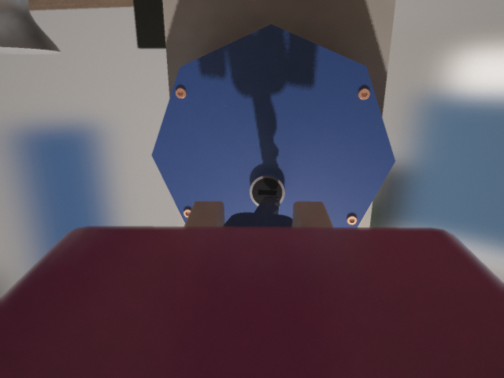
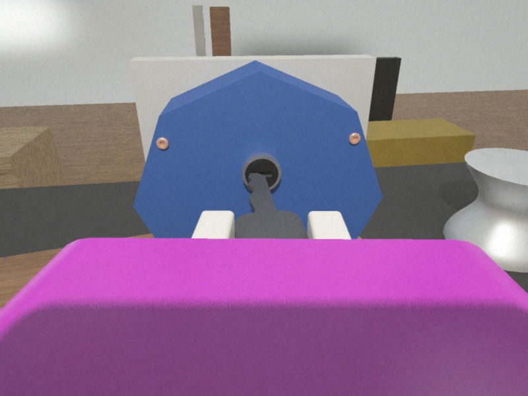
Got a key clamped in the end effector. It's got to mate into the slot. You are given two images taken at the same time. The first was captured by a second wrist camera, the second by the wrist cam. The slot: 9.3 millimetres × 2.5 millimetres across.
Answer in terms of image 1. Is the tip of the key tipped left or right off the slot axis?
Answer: Right
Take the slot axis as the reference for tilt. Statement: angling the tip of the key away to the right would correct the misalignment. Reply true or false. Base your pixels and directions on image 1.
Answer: false
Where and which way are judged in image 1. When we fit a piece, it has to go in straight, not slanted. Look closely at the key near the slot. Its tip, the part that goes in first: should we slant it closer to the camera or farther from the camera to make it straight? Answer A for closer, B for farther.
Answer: A
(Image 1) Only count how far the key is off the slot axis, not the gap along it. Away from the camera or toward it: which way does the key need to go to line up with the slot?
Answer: toward
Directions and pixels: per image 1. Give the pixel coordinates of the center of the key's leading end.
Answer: (274, 198)
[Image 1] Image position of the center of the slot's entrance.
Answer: (267, 192)
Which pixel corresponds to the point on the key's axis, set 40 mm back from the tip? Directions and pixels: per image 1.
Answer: (260, 224)
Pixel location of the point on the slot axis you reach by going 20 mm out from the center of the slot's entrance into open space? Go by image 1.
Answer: (264, 207)
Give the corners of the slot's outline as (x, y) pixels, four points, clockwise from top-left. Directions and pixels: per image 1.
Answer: (257, 189), (276, 190), (276, 195), (257, 194)
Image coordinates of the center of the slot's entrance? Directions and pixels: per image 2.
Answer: (261, 174)
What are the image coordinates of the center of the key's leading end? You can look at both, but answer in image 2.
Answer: (253, 175)
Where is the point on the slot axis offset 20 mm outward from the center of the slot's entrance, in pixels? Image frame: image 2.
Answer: (265, 194)
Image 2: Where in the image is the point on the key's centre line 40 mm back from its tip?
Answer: (269, 230)
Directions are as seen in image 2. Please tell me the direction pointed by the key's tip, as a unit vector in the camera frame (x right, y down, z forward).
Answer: [-0.16, -0.53, 0.83]
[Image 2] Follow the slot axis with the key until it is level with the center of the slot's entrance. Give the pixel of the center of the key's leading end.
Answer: (253, 171)
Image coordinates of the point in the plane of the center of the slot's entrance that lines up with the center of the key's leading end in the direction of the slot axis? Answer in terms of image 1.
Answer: (274, 195)
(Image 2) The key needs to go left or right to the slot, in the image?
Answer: Right
